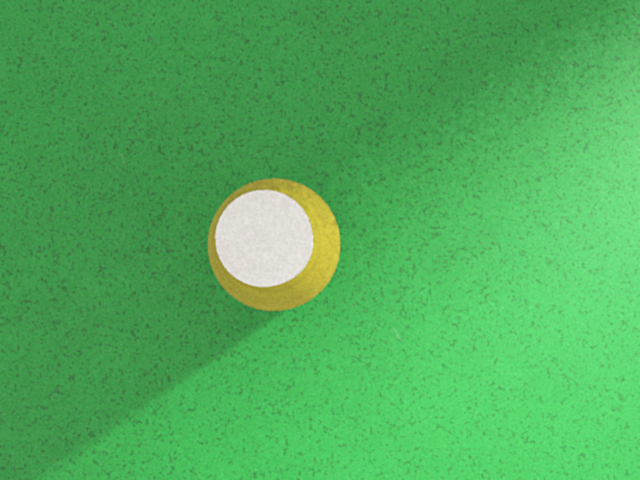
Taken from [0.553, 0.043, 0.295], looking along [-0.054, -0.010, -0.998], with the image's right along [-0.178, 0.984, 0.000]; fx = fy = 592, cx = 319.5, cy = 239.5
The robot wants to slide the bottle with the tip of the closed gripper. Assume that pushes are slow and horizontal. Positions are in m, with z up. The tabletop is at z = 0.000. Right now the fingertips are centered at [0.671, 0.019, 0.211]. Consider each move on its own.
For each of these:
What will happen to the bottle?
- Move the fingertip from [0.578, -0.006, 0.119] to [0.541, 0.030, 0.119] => It starts to tip over.
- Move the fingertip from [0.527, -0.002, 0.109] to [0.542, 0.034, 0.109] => It starts to tip over.
